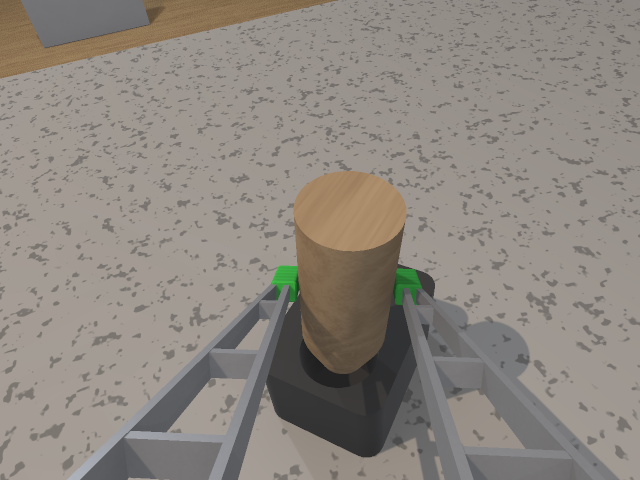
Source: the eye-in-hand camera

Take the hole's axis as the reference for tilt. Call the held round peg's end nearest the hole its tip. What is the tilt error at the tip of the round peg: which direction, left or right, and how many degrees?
Left, 4°

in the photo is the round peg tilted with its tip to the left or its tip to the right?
left

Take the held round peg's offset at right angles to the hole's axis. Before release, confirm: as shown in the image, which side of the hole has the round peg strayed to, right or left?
Right

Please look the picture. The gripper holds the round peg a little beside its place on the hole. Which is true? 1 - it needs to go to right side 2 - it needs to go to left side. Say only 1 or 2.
2

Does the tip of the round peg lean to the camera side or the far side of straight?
It leans to the far side, by 3°.

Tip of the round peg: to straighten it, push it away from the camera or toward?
Toward

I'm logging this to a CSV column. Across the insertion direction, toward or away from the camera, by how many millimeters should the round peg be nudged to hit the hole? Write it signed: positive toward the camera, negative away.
-2
